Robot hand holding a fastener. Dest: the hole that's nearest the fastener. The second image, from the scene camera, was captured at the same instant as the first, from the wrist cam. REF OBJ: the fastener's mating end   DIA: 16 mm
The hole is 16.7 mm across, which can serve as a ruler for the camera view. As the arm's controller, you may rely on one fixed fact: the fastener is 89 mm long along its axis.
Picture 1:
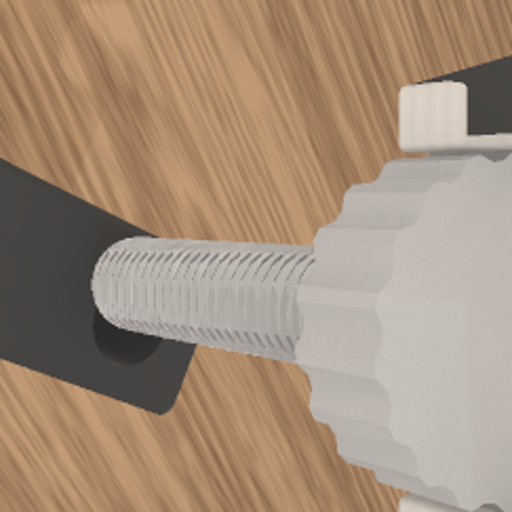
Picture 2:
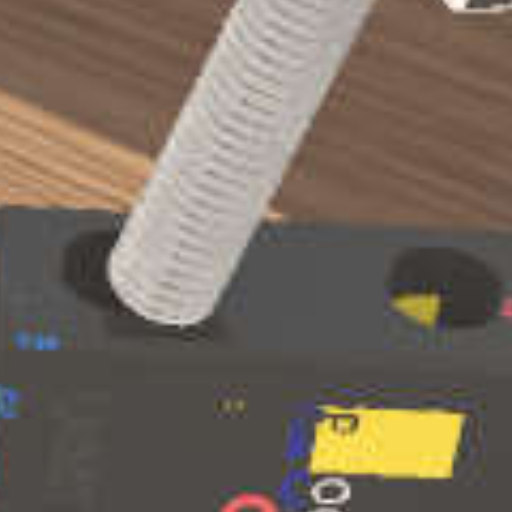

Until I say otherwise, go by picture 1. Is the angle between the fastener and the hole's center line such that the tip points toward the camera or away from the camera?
Away
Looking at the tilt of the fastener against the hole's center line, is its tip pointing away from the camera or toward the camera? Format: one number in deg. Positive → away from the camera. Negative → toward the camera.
12.8
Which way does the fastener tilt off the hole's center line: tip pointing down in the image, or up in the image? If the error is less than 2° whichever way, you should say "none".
Down
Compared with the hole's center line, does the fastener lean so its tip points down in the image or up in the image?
Down
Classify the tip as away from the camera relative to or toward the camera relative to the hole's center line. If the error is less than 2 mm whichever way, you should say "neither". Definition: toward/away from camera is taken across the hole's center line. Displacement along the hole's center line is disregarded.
Toward
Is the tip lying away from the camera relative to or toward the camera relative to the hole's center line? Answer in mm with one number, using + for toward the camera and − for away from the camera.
4.4
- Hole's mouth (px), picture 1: [132, 318]
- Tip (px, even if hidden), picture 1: [132, 283]
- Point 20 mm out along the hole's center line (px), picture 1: [209, 343]
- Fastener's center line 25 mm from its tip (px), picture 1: [207, 292]
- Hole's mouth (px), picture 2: [119, 270]
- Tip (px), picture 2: [160, 285]
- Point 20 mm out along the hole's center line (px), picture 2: [135, 159]
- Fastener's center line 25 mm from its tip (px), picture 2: [225, 156]
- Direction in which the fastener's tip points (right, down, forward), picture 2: [-0.27, 0.76, 0.59]
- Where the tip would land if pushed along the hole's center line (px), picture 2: [157, 298]
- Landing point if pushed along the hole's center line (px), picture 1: [123, 280]
